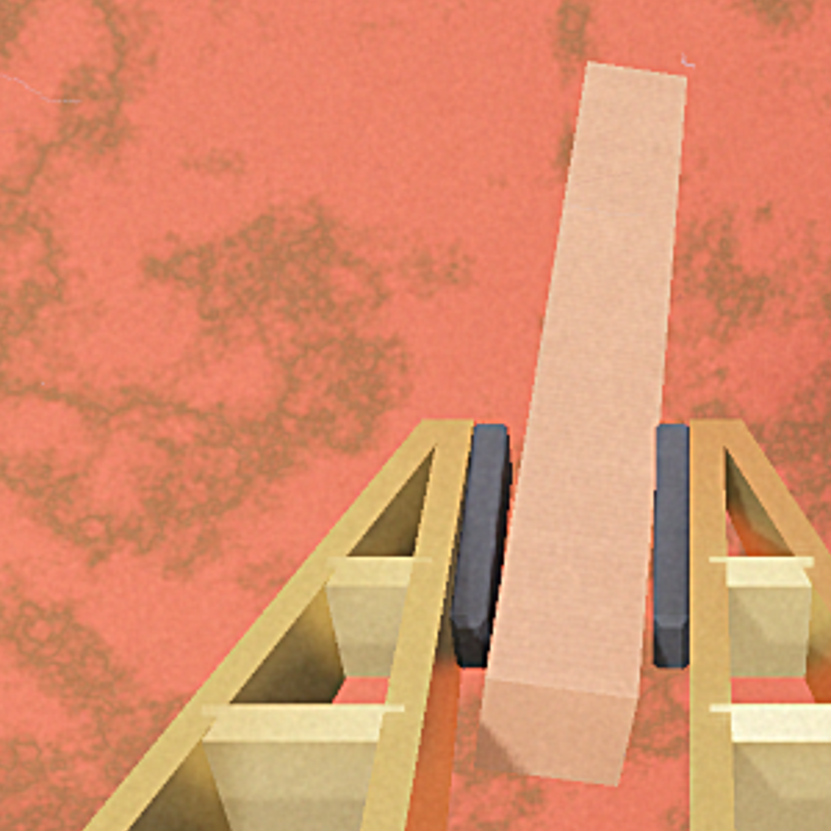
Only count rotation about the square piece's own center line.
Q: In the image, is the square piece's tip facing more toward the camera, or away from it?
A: away

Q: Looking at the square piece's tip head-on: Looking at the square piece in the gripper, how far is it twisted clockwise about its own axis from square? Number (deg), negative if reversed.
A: -9

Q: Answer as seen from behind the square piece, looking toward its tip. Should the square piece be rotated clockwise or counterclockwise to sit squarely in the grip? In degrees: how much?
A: 9° counterclockwise
